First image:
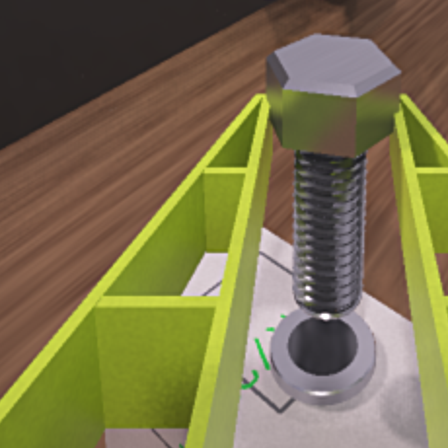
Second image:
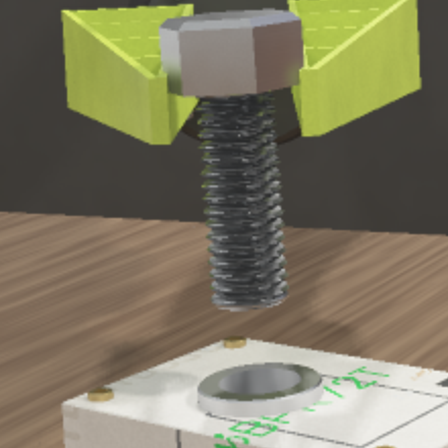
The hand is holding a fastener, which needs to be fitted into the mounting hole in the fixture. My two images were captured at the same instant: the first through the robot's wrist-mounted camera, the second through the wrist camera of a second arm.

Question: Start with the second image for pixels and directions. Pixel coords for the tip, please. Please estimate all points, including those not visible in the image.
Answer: [250, 300]

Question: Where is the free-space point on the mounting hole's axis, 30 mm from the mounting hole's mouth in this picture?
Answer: [251, 233]

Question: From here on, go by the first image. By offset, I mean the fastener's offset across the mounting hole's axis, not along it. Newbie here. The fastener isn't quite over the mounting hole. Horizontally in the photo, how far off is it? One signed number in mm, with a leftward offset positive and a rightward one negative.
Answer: -1 mm

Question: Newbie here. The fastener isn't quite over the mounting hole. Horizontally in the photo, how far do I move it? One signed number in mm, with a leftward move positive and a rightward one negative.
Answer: +1 mm

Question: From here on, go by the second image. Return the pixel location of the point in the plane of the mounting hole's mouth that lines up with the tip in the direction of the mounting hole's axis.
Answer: [254, 378]

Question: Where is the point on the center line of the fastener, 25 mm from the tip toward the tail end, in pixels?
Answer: [241, 177]

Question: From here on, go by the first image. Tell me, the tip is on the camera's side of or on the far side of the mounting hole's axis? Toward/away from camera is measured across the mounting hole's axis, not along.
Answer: Camera's side

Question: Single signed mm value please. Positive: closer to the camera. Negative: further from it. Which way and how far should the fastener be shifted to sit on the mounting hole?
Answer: -2

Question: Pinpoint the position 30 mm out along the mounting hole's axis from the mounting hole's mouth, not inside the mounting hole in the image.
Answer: [323, 232]

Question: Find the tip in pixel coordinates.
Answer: [327, 293]

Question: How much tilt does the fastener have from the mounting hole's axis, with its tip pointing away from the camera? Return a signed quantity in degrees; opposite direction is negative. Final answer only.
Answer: -0.1

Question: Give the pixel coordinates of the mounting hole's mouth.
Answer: [322, 344]

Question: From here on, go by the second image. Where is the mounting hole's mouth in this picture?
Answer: [259, 381]

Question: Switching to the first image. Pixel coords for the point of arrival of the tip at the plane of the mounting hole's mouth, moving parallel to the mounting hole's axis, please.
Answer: [327, 352]

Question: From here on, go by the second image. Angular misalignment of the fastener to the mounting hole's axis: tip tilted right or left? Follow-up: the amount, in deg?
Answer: 0.9 degrees right

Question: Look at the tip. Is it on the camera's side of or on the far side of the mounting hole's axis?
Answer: Far side
